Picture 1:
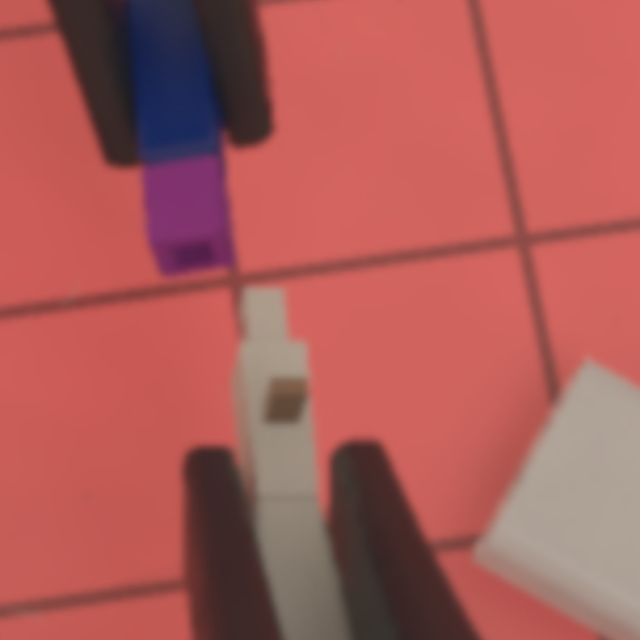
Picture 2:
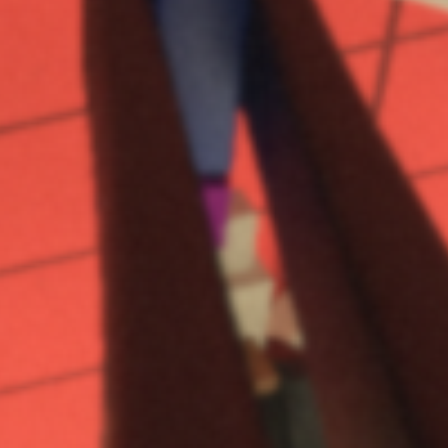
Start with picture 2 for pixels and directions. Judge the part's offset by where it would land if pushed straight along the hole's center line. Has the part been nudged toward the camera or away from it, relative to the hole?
Away from it
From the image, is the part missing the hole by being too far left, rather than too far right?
No
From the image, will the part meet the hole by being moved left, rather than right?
Yes
